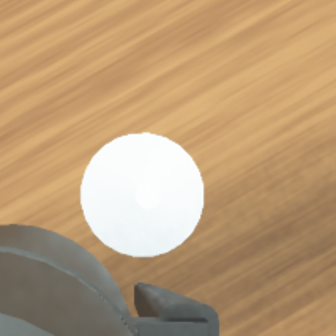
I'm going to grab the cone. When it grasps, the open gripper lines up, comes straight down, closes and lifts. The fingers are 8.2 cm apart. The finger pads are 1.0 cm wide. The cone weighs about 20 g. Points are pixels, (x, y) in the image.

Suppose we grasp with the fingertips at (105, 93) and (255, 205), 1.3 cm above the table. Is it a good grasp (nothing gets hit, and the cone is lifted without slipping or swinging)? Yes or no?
No
